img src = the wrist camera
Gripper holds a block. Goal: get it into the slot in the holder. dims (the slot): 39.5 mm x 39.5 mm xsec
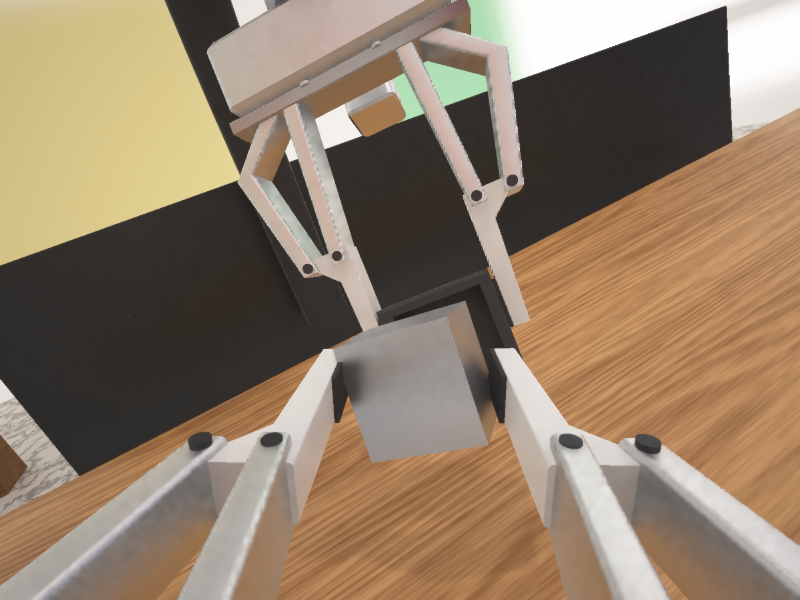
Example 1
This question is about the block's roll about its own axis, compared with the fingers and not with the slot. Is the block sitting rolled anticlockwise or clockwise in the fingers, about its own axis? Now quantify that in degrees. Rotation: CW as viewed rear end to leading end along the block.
Anticlockwise, 19°
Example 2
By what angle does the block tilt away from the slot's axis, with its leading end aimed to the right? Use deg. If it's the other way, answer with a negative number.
9
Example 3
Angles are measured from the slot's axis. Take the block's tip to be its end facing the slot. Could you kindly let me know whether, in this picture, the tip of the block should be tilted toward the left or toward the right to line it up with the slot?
The tip should be tilted toward the left.
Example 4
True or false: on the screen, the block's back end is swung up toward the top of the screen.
False
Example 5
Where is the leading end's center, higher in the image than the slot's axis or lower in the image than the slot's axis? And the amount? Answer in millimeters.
Lower, 2 mm
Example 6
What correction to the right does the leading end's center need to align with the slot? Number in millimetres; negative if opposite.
6
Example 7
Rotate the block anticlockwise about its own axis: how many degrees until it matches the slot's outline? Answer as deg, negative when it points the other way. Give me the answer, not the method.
4
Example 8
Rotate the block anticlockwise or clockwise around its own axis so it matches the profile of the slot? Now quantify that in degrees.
Anticlockwise, 4°
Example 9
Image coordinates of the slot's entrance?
[452, 344]
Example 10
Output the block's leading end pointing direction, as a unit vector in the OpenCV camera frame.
[0.34, -0.16, 0.93]
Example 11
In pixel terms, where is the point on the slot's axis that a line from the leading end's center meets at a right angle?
[447, 360]
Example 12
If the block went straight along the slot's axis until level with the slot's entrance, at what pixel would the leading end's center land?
[438, 349]
